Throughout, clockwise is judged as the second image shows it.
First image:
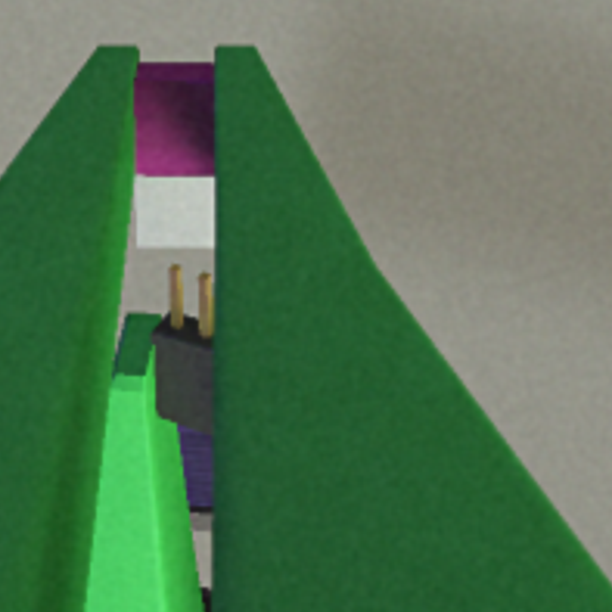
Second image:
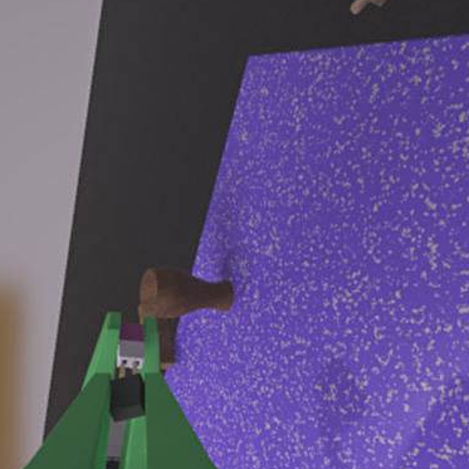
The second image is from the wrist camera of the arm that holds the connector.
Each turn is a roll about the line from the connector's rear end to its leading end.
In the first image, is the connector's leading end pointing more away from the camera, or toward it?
Toward
